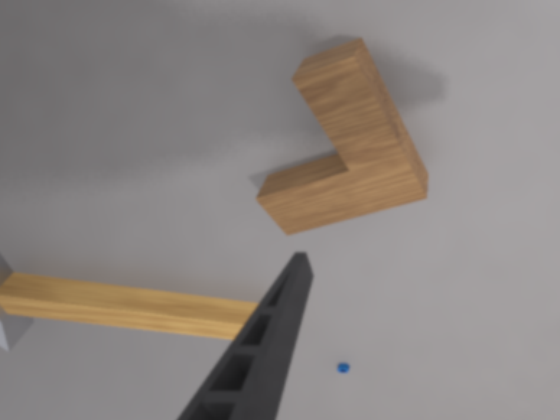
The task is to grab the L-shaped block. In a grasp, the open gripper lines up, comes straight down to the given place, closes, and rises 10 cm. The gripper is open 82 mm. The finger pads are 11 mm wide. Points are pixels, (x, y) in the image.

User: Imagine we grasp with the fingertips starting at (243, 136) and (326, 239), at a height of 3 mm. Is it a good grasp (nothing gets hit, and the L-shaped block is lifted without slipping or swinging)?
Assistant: Yes
